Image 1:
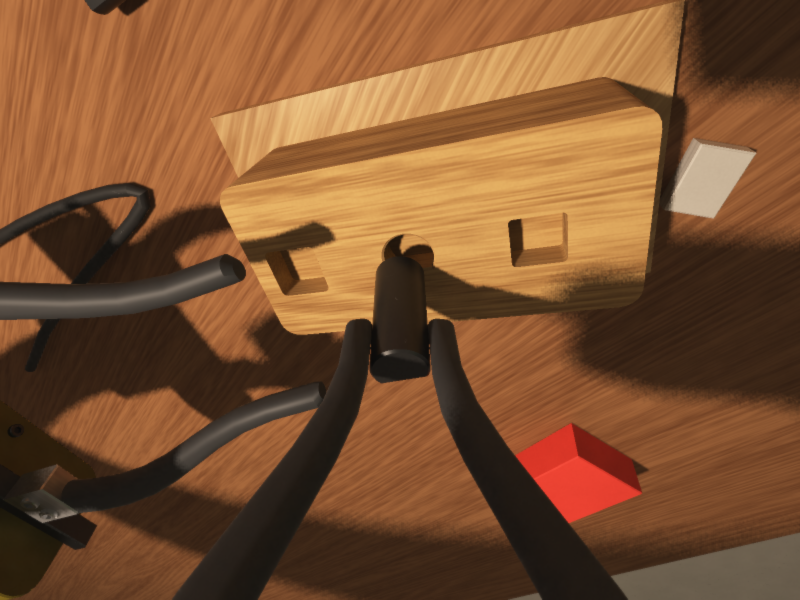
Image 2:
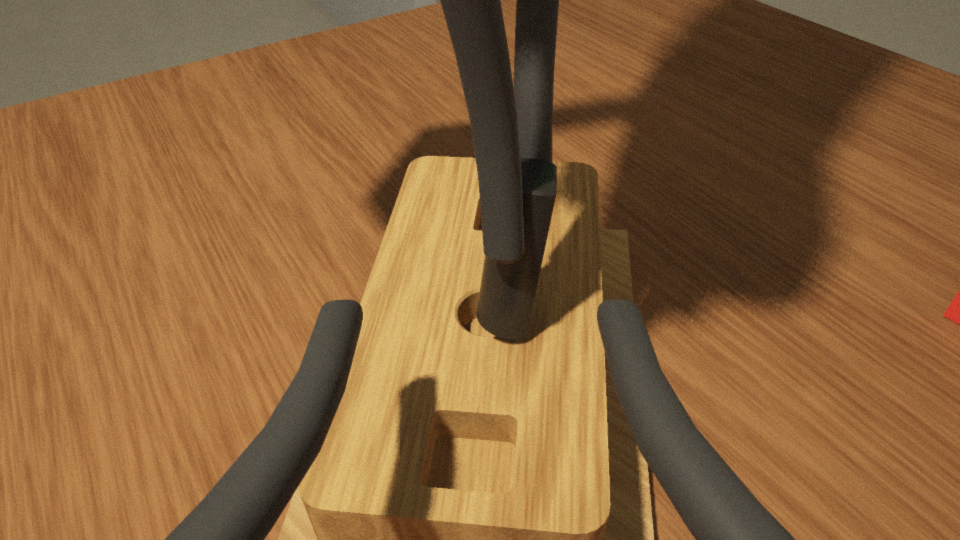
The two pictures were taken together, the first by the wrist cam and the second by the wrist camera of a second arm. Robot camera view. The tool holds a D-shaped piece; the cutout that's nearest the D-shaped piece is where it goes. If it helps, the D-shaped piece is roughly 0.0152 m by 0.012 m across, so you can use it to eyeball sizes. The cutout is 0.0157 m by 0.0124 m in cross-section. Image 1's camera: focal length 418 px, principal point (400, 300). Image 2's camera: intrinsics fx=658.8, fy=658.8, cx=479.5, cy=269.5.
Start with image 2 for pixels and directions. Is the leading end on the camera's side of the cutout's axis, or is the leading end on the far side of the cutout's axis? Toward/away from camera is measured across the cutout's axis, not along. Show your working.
Image 2: leading end at (508, 319), cutout at (490, 310)
Image 1: leading end at (399, 274), cutout at (408, 258)
Let g be the gap along the axis, d the offset away from image 2's camera, and s the offset to the right in image 2
s ≈ 4.4 mm
In image 2 it looks -2.1 mm out along the axis: 0.7 g + 0.71 d - 0.01 s = -2.1
In image 1 it looks 5.6 mm out along the axis: 0.54 g - 0.43 d + 0.73 s = 5.6
Solving: g = 1.2 mm, d = -4.1 mm
Answer: Camera's side
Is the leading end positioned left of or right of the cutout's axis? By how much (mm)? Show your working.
Leading end at (508, 319), cutout at (490, 310)
Gap along the axis ≈ 1.3 mm
Pushed straight in, it lands at (508, 323)
Its miss has a component of 18.7 px right
Scale that way ≈ 4.25 px/mm
Offset = 18.7 / 4.25 = 4.4 mm
Answer: Right, 4.4 mm
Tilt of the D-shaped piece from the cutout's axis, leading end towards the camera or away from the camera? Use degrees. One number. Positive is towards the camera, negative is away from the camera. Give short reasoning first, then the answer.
If it were straight, the D-shaped piece would be seen about 44° from end-on
It's seen about 51° from end-on
Its back end leans 51 - 44 = 7° away from the camera, so its leading end points towards the camera
Answer: 7
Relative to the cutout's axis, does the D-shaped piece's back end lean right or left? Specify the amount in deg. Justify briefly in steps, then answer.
Leading end at (508, 319)
30 mm back along its center line: (529, 207)
If it were straight, that would be at (509, 215)
The difference has a component of 19.8 px right
At about 4.92 px/mm, that's 19.8 / 4.92 = 4.0 mm
Its back end leans asin(4.0 / 30) = 8° that way, so its leading end points left
Answer: Right, 8°
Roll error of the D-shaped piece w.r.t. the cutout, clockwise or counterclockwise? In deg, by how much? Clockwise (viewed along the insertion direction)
0°
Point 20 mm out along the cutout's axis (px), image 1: (398, 296)
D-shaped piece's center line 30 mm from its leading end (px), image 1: (399, 347)
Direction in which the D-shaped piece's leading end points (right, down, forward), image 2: [-0.11, 0.81, 0.58]
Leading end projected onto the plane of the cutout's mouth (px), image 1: (400, 272)
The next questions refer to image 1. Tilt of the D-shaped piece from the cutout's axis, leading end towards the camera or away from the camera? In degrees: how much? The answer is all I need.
Towards, 3°
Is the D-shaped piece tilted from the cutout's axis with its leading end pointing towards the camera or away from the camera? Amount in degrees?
Towards, 3°
